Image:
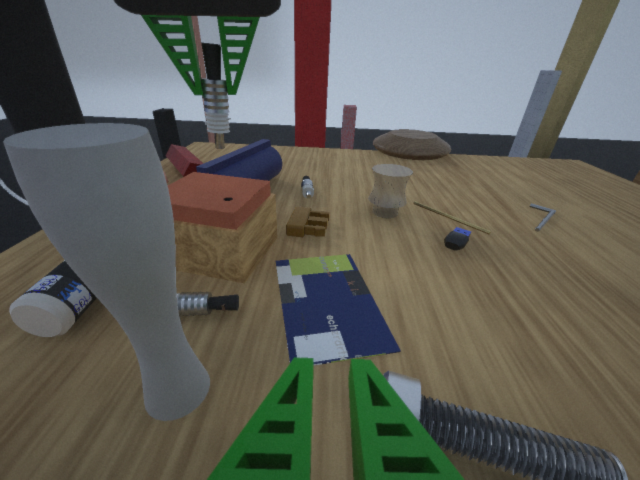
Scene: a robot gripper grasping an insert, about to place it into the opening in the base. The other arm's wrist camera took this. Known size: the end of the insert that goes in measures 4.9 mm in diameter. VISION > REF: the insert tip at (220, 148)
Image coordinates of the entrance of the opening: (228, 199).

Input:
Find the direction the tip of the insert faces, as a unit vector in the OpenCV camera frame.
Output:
[-0.08, 0.85, 0.52]
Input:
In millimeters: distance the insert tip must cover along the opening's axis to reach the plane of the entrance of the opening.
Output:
29 mm
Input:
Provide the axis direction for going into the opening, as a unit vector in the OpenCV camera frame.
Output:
[-0.03, 0.84, 0.53]
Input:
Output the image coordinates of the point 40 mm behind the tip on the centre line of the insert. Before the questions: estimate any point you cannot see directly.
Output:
(212, 63)
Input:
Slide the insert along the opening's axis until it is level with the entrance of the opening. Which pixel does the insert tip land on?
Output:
(227, 197)
